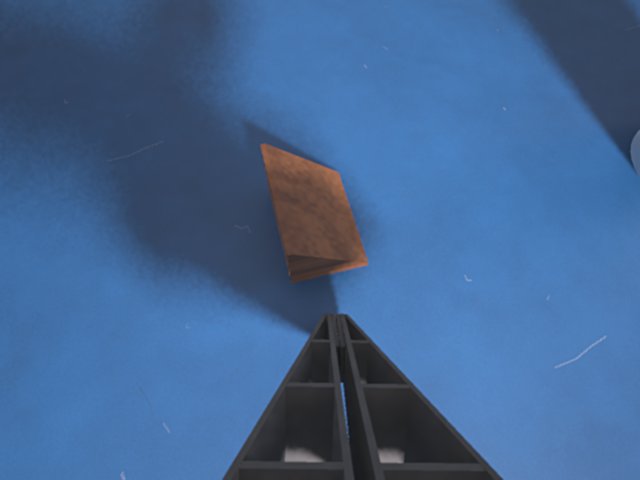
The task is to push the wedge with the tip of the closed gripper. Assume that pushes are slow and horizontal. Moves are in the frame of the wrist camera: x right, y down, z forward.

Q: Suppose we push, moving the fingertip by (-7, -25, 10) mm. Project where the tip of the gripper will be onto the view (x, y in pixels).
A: (317, 265)

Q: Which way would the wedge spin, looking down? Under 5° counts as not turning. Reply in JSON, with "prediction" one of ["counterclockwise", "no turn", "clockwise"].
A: {"prediction": "no turn"}

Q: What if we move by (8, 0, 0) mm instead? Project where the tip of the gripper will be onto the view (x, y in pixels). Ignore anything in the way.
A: (355, 329)

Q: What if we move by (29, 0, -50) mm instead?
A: (449, 376)

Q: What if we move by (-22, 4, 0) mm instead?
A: (281, 339)

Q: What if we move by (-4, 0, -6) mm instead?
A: (326, 333)

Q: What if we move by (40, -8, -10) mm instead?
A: (440, 316)
